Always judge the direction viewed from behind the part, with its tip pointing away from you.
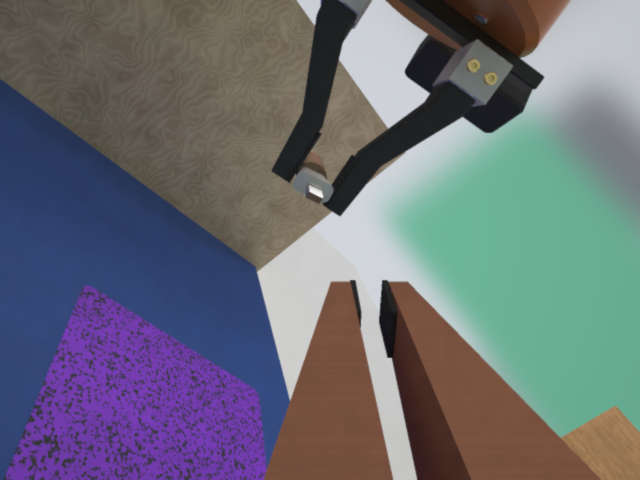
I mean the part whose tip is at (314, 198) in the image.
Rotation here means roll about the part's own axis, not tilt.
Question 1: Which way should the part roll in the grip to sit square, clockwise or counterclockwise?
counterclockwise
